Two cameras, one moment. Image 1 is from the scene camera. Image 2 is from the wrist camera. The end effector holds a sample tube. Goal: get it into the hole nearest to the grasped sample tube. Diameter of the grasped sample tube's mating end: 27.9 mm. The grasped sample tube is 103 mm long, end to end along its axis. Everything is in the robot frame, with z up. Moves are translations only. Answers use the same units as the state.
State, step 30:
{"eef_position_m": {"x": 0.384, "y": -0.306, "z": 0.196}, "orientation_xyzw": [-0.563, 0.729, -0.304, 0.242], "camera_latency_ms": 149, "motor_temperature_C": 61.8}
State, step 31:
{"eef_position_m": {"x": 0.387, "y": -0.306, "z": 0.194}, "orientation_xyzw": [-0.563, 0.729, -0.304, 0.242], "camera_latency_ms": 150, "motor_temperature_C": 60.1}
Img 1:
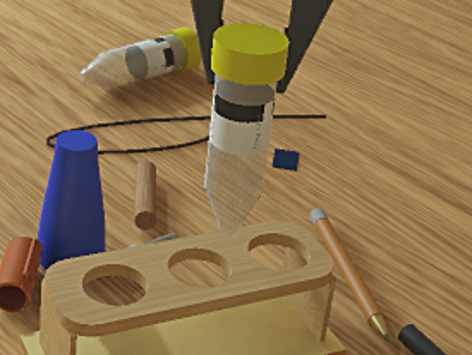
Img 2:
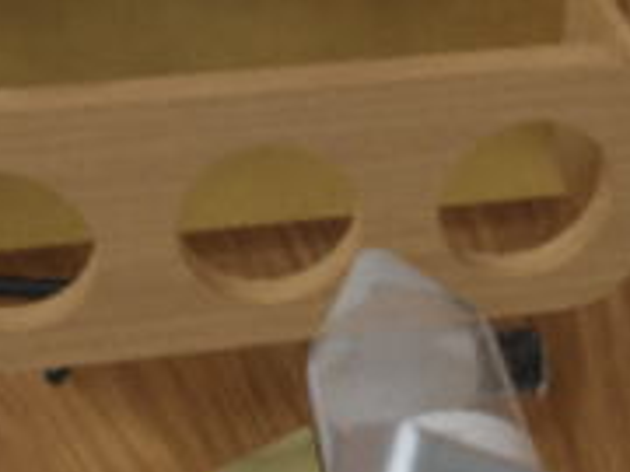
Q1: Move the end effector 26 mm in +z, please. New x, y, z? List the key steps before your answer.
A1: Now at {"x": 0.387, "y": -0.306, "z": 0.194}
Move by {"x": 0.000, "y": 0.000, "z": 0.026}
x: 0.387 + 0.000 = 0.387
y: -0.306 + 0.000 = -0.306
z: 0.194 + 0.026 = 0.220
Answer: {"x": 0.387, "y": -0.306, "z": 0.220}

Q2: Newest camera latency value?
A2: 150 ms

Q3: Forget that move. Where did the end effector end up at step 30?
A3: {"x": 0.384, "y": -0.306, "z": 0.196}

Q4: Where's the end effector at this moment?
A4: {"x": 0.387, "y": -0.306, "z": 0.194}

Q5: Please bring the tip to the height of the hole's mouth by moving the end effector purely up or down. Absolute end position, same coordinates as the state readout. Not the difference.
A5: {"x": 0.387, "y": -0.306, "z": 0.177}
